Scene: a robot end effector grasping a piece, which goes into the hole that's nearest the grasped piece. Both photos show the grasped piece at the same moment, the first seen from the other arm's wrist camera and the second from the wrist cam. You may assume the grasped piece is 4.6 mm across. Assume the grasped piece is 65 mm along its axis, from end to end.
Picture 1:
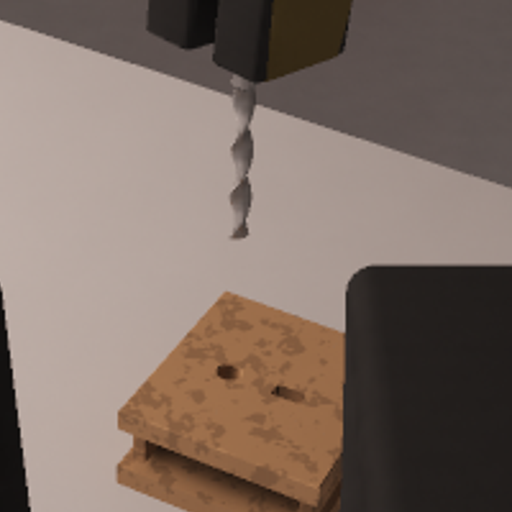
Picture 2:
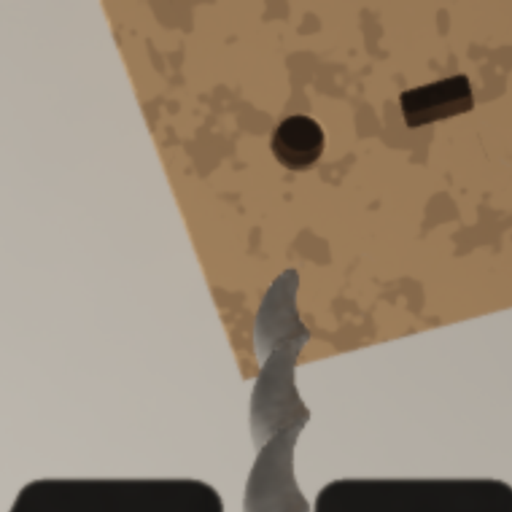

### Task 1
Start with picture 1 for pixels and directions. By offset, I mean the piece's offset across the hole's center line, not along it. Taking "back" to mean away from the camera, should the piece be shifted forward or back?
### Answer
back
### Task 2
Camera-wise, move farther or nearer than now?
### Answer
Farther
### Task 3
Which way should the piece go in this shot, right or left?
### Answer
It should go right.
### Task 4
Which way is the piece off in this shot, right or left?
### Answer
It's off to the left.
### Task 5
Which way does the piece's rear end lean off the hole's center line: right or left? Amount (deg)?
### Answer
Left, 3°
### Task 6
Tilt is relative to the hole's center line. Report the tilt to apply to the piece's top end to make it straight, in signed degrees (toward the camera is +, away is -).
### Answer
-5°
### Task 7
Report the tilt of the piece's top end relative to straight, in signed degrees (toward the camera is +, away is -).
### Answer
+5°
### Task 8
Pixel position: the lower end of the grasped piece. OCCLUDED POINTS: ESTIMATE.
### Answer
[239, 235]
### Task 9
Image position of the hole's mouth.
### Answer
[229, 372]
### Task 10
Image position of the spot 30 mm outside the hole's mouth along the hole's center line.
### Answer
[240, 262]
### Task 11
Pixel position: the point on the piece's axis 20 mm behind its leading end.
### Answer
[241, 155]
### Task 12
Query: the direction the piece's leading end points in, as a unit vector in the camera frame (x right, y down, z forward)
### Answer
[-0.06, 0.68, 0.73]
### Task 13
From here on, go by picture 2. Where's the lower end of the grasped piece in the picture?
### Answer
[284, 291]
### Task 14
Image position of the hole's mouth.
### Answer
[299, 142]
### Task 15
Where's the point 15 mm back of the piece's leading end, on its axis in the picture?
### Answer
[280, 389]
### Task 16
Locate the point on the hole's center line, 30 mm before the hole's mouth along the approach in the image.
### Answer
[287, 247]
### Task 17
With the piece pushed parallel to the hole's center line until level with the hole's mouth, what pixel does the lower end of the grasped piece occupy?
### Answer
[300, 153]
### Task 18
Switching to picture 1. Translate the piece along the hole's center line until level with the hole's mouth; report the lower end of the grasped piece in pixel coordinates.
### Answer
[226, 374]
